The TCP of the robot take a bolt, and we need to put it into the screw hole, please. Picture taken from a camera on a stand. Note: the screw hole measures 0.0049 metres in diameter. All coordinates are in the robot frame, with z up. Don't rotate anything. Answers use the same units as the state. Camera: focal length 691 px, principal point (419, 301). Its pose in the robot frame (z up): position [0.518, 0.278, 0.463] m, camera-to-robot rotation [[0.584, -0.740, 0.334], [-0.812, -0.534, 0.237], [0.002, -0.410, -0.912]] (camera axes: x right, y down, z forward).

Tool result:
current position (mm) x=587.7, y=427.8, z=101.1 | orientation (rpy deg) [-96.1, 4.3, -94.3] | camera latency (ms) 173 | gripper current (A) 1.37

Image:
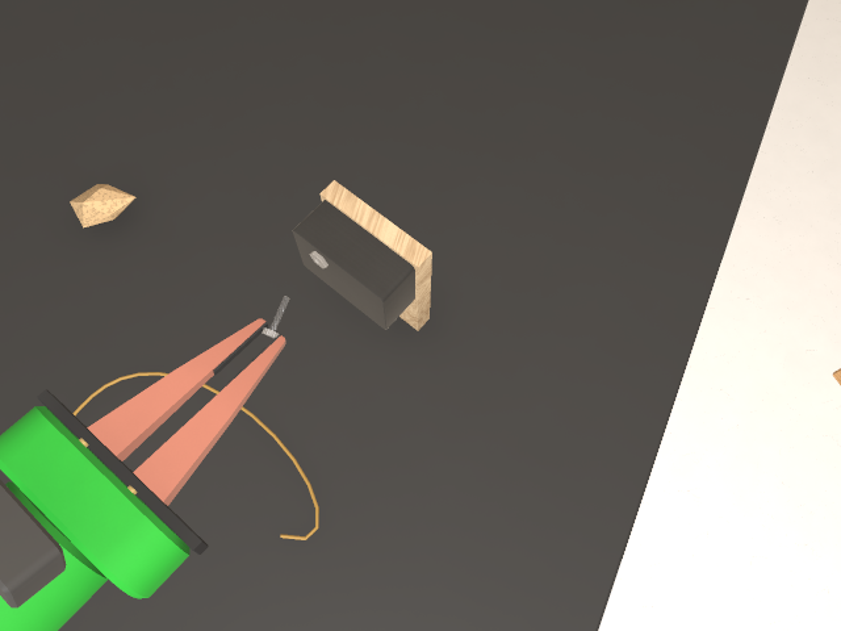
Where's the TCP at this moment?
x=587.7, y=427.8, z=101.1
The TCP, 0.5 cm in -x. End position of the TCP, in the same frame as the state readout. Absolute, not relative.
x=582.7, y=427.8, z=101.1
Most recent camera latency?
173 ms
